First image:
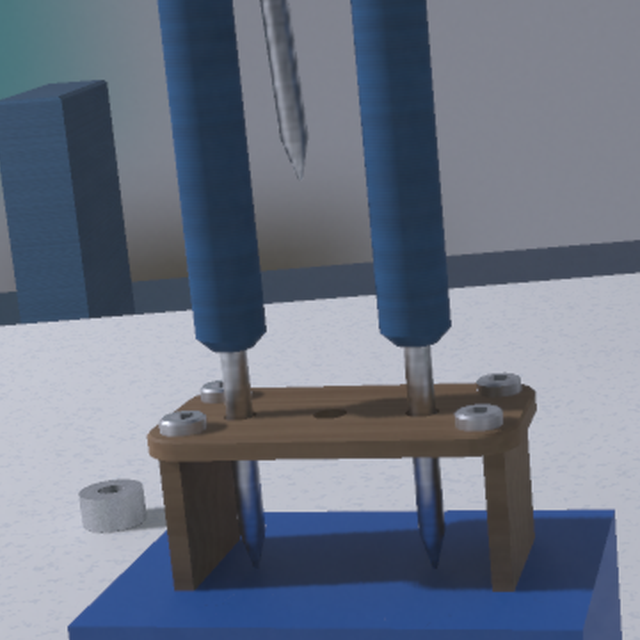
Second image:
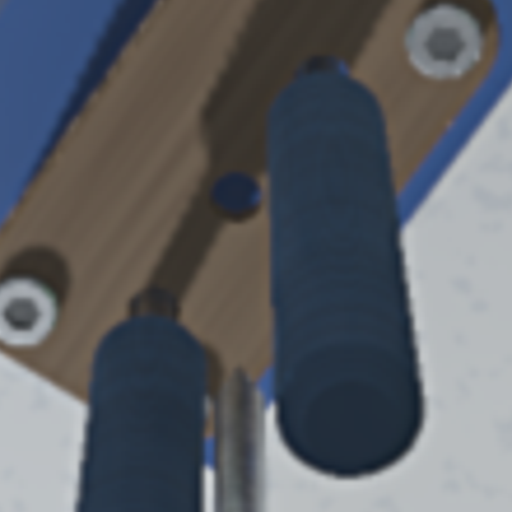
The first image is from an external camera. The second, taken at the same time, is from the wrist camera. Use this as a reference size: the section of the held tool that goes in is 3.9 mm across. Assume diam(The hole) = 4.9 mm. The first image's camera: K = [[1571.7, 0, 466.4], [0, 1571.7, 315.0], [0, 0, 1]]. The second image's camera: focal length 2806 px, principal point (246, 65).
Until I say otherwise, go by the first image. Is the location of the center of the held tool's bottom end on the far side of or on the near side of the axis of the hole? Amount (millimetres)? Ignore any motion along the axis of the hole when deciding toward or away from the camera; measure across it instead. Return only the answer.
0.6 mm to the near side
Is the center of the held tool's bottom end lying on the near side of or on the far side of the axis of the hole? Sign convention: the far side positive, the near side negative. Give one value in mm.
-0.6
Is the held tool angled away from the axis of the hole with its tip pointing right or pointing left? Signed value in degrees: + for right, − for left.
+3
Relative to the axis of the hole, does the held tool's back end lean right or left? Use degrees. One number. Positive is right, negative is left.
-3
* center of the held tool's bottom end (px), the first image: (300, 179)
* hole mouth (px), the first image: (330, 414)
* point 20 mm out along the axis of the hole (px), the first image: (317, 277)
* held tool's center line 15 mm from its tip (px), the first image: (284, 71)
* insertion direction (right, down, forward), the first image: [0.07, 0.97, 0.21]
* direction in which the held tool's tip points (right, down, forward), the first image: [0.12, 0.96, 0.24]
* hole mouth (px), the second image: (236, 197)
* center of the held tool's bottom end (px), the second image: (239, 368)
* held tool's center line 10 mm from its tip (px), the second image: (240, 431)
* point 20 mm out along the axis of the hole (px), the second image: (236, 285)
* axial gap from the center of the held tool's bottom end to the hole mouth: 34.0 mm
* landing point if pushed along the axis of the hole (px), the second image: (239, 209)
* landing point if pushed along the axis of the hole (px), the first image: (323, 415)
